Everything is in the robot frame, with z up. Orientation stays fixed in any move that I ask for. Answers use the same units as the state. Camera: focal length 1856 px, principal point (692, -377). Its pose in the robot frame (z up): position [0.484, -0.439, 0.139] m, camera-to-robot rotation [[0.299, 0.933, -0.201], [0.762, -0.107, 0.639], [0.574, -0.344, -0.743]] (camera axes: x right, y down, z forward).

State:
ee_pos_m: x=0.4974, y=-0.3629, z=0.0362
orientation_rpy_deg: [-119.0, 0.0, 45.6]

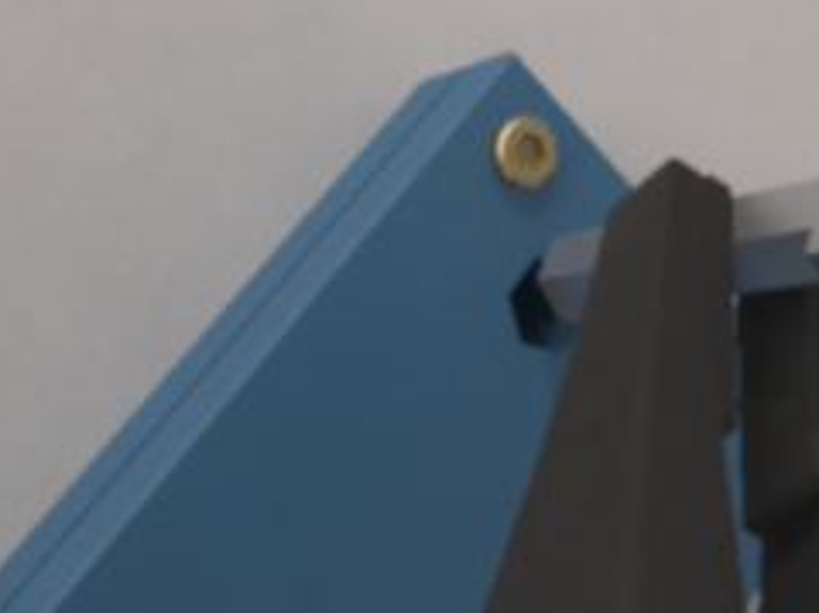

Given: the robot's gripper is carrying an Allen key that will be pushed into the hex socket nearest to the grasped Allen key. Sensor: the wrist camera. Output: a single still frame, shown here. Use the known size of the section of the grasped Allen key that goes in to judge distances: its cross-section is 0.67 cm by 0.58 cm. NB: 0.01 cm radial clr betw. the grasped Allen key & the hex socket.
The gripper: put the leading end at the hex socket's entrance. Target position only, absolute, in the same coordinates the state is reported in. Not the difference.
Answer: x=0.4987, y=-0.3650, z=0.0351
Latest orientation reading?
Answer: [-119.0, 0.0, 45.6]
